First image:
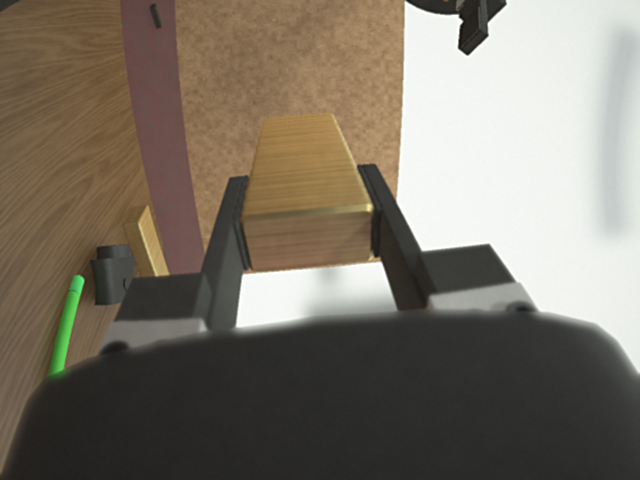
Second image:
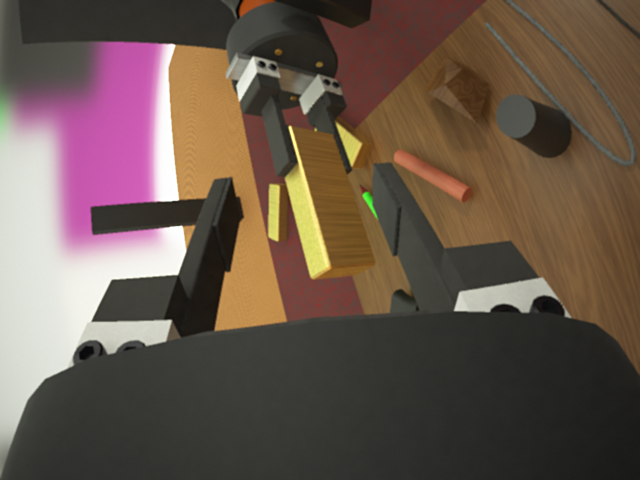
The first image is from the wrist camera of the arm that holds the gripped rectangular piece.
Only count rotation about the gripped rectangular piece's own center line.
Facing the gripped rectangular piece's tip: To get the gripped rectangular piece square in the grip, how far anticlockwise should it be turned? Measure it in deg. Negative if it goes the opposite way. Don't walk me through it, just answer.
0
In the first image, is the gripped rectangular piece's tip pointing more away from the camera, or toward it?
Away
